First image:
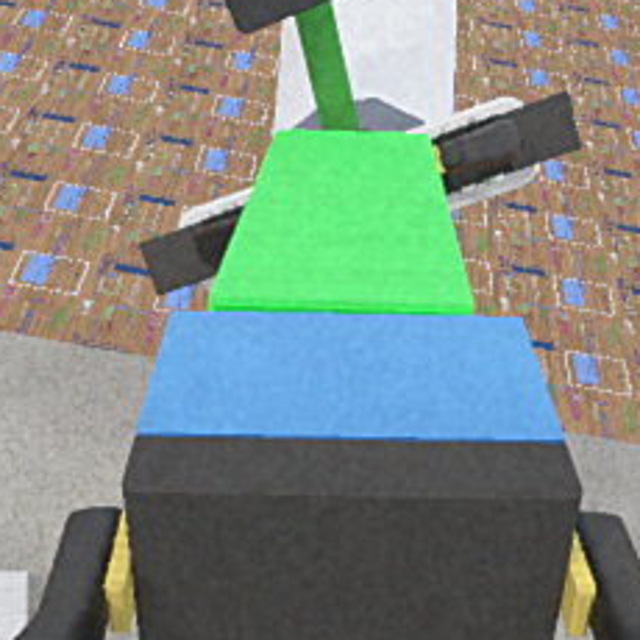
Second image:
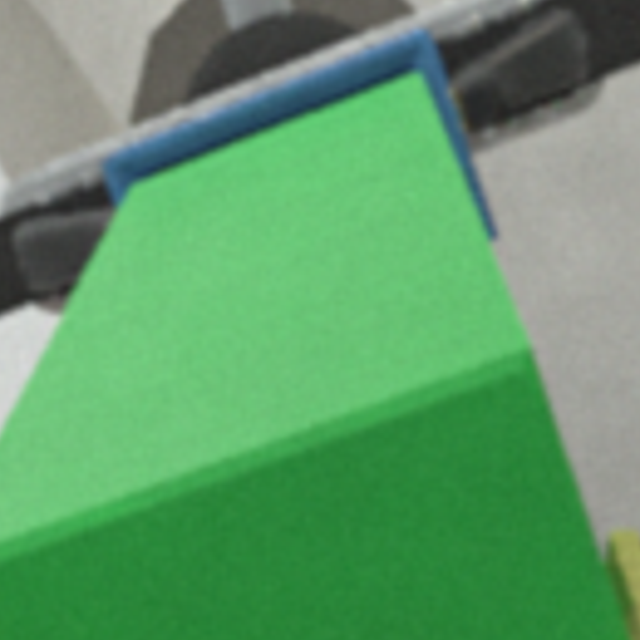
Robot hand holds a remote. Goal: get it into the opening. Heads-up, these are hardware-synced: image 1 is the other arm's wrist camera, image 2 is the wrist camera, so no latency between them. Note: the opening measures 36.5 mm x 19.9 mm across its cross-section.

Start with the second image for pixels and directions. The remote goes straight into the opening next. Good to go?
Not yet. Tilt the remote's back end 5° up in the image, pivoting on its tip. Then guide it straight in.
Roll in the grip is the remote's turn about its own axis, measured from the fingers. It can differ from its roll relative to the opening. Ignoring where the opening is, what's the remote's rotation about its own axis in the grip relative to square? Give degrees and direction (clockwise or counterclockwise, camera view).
20° counterclockwise
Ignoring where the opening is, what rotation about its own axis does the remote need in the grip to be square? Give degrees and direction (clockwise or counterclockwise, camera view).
20° clockwise
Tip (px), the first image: (338, 370)
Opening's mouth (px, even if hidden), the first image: (343, 409)
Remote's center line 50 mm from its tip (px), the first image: (345, 266)
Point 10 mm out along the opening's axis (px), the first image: (342, 374)
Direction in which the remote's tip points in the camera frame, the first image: [-0.04, 0.53, -0.85]
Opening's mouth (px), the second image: (300, 200)
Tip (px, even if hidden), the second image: (303, 206)
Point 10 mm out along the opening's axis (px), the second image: (299, 207)
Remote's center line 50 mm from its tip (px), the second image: (297, 301)
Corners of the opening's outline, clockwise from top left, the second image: (131, 176), (413, 63), (468, 223), (192, 330)
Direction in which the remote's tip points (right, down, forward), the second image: [0.03, -0.41, 0.91]
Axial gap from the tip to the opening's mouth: 11 mm
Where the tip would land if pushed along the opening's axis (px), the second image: (303, 198)
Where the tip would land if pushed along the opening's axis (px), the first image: (339, 409)
